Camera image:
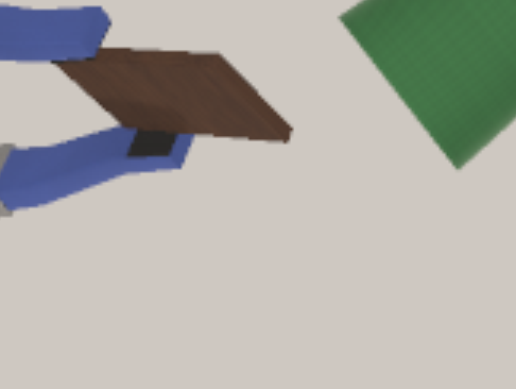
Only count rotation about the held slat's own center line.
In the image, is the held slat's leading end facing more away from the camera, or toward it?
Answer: Toward
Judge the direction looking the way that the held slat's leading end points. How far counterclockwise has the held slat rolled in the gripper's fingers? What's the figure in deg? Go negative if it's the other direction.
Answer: -11
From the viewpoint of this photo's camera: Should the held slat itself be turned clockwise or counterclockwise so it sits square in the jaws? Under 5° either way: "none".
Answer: Clockwise
